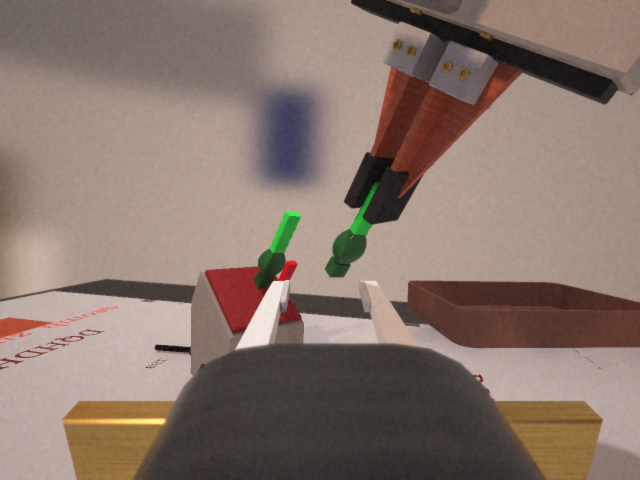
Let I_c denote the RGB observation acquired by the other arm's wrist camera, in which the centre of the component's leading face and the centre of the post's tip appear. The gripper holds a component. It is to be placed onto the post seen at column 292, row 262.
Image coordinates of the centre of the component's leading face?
[334, 273]

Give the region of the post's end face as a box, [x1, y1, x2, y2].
[286, 260, 297, 264]

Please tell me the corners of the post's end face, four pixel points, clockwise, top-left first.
[286, 260], [295, 260], [297, 264], [289, 264]

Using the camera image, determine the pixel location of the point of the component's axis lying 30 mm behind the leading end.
[356, 234]

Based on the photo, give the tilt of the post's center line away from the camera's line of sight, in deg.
55.5 degrees

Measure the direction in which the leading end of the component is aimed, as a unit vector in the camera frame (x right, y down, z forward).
[-0.40, 0.77, 0.49]

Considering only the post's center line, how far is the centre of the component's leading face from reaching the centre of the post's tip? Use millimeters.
10.7 mm

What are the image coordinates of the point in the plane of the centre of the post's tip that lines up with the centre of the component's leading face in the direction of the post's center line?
[326, 285]

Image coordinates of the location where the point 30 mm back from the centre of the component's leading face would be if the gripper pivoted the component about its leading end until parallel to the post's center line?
[355, 234]

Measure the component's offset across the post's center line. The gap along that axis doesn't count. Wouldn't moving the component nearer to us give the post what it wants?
No

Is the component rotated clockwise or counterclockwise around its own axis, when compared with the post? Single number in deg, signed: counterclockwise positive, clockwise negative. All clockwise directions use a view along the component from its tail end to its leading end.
-6.9

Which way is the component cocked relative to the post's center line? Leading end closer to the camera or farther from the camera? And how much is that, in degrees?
farther, 0.2 degrees

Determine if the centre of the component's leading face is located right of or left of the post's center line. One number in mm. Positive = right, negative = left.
26.2

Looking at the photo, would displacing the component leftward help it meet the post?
Yes
